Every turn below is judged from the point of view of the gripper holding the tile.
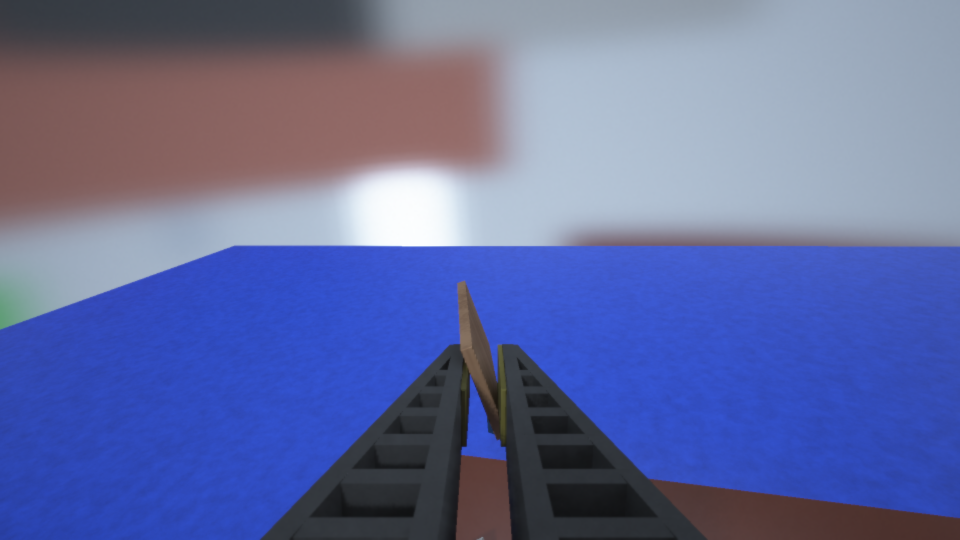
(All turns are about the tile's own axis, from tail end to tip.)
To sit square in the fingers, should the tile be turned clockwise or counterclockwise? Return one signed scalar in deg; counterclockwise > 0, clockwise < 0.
-20
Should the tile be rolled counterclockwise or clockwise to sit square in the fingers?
Clockwise
